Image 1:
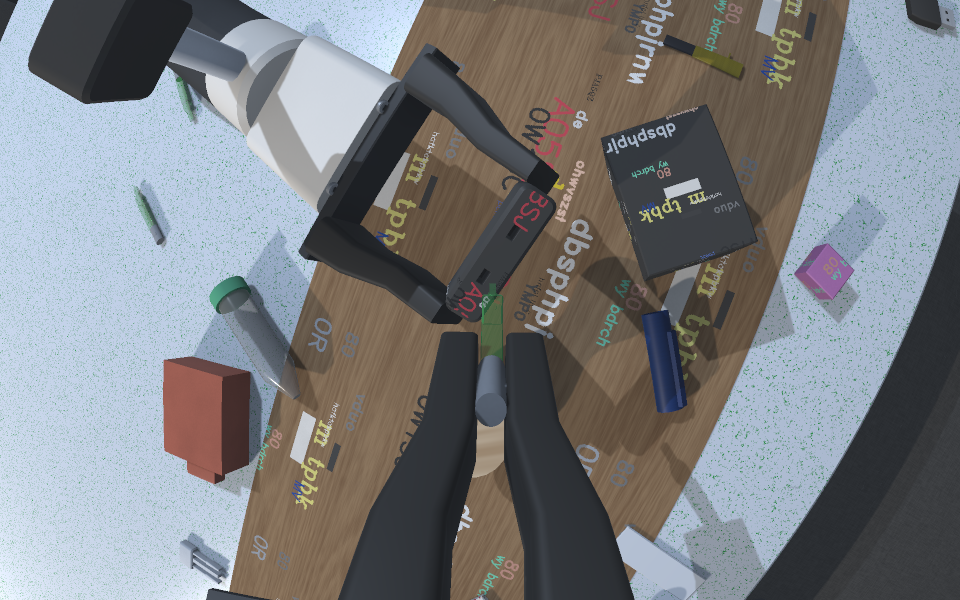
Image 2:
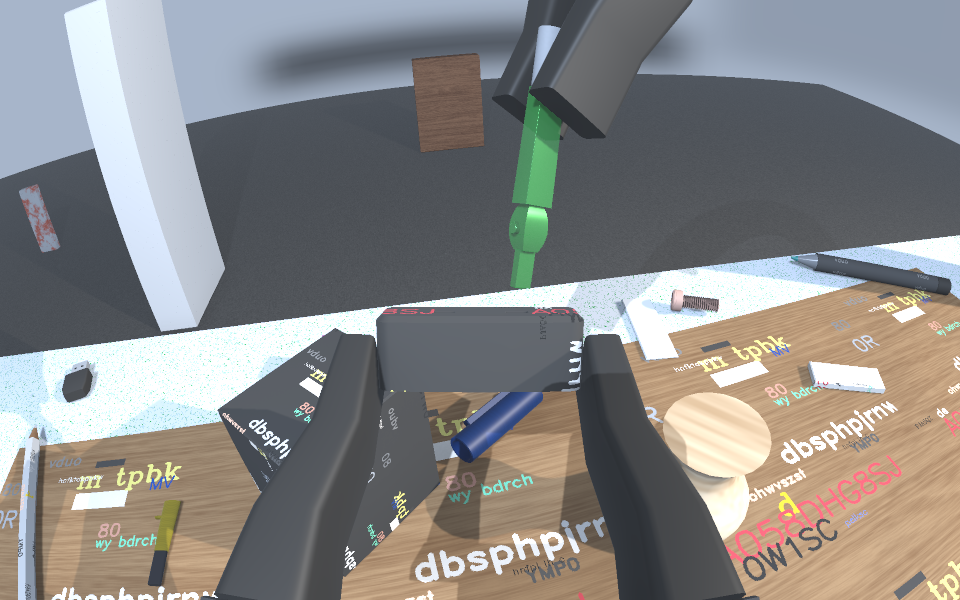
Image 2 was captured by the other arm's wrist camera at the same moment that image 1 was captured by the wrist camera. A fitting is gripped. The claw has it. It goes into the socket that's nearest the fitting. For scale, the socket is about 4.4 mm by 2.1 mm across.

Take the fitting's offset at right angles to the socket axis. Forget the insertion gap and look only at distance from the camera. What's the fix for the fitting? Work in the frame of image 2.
Move it toward the camera.

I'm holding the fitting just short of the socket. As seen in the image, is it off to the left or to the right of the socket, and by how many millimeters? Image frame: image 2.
To the right, 0.7 mm

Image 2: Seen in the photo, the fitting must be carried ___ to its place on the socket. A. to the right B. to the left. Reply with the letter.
B

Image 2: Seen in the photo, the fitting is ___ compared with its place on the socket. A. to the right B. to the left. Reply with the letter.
A

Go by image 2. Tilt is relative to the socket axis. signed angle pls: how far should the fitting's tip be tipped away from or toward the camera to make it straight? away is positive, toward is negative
+2°

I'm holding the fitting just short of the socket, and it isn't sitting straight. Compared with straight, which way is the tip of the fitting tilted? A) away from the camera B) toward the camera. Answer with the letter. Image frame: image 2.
B

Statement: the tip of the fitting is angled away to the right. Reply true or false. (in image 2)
false

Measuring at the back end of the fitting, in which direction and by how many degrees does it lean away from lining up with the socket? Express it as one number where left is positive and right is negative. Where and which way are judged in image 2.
-8°
